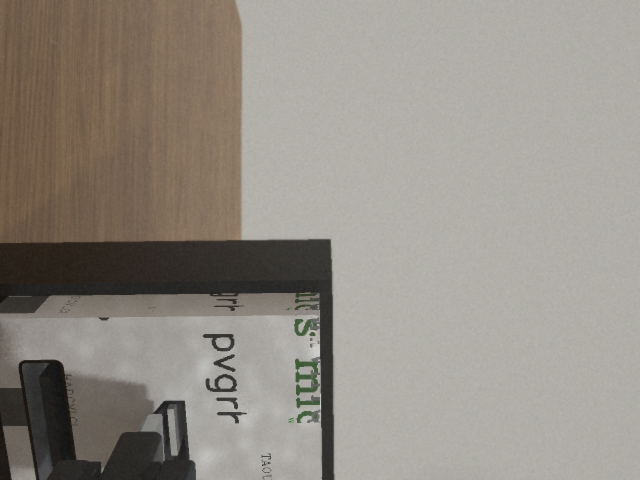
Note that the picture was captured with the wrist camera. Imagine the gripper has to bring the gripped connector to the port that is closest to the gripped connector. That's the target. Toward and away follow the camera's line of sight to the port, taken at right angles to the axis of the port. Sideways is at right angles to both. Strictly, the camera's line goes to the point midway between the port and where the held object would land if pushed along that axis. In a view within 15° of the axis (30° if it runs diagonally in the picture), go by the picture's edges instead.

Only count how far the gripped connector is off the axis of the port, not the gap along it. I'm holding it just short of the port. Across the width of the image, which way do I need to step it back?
To the right.

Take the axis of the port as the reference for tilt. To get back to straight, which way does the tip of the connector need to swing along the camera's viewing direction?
Toward the camera
